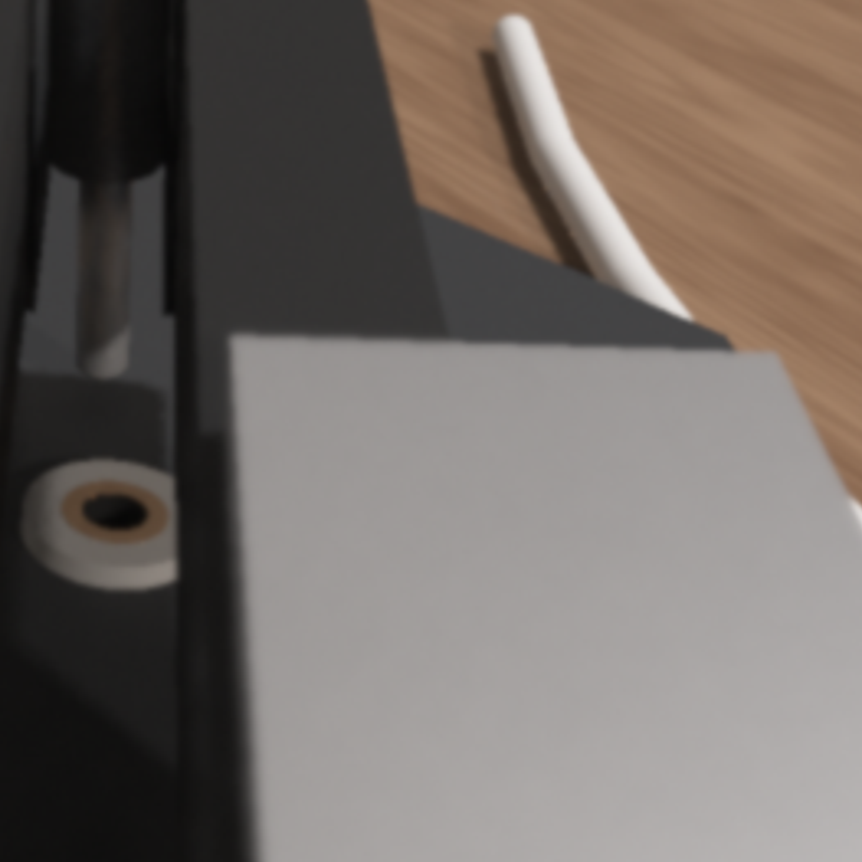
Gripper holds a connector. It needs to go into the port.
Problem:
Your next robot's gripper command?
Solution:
Tilt the connector's top 4° right and 3° farther from the camera, pivoting on its tip. Shift the connector 2.1 mm right and 18.1 mm closer to the camera. Then guide it straight in.
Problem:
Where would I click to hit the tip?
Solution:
[101, 369]
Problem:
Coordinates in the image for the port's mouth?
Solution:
[115, 511]
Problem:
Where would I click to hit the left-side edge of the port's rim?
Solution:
[81, 507]
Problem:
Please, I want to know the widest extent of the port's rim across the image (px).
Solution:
68 px
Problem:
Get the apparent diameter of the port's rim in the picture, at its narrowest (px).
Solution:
38 px
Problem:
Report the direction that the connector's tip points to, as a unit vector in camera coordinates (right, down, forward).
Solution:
[-0.02, 0.90, 0.43]
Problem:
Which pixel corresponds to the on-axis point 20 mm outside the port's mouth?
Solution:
[146, 247]
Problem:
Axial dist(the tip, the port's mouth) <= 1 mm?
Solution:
Yes
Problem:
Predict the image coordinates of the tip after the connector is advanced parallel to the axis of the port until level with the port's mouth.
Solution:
[101, 372]
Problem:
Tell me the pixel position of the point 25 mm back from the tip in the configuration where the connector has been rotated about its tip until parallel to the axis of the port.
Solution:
[135, 63]
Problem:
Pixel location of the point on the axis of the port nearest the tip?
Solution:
[115, 508]
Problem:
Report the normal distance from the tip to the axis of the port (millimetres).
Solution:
18.2 mm
